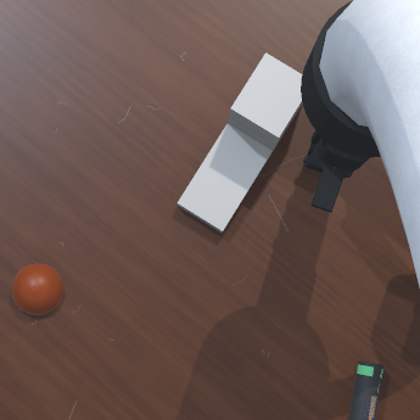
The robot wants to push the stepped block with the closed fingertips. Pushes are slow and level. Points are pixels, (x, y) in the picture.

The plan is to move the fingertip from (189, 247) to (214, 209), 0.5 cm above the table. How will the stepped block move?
It slides along with almost no turn.
